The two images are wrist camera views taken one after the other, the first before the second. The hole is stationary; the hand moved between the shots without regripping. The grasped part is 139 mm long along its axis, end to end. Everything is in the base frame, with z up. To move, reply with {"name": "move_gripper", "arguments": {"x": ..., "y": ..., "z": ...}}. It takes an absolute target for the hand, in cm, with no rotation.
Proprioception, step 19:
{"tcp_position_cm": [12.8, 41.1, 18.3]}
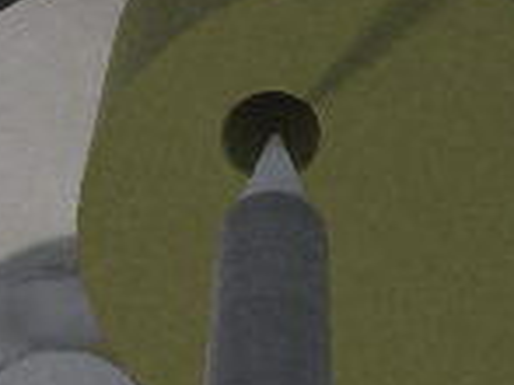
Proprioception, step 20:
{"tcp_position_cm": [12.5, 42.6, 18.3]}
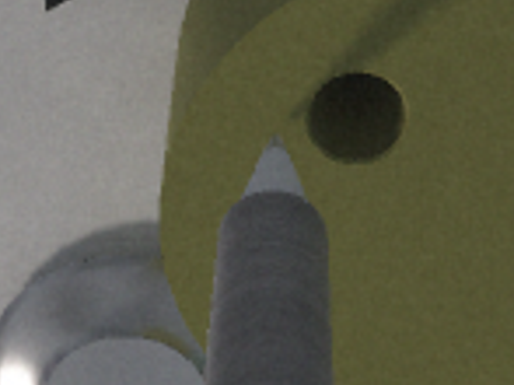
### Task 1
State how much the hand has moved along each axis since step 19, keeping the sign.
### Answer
[-0.3, 1.5, 0.0]
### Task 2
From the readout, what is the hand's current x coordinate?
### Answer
12.5 cm
